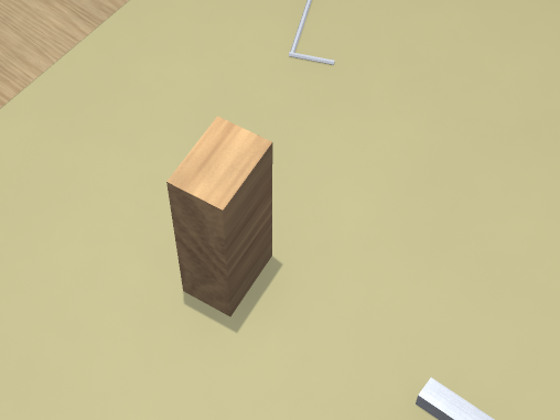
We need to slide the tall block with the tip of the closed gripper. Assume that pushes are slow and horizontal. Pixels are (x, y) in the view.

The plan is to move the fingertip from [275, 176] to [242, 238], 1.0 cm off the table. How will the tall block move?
It slides along with almost no turn.
